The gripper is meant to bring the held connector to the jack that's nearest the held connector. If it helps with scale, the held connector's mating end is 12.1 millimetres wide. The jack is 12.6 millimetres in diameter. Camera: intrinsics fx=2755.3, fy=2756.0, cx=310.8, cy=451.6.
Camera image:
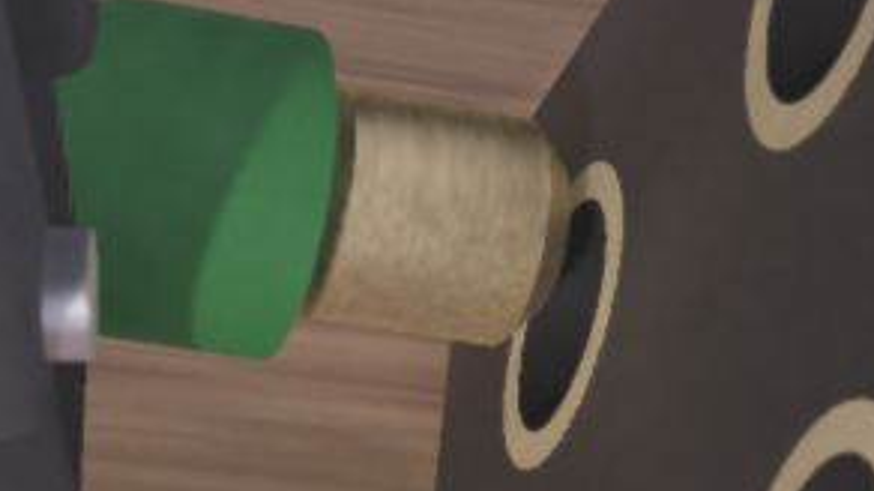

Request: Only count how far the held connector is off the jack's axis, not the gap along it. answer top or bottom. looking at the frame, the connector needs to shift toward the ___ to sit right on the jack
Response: bottom
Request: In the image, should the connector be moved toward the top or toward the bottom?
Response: Bottom
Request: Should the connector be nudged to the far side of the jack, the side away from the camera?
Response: No
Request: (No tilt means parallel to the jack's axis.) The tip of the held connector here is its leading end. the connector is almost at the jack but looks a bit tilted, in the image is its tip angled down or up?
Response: its tip is angled up.
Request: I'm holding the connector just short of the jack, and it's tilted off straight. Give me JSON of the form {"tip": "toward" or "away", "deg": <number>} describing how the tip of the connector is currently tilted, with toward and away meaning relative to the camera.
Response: {"tip": "away", "deg": 4}
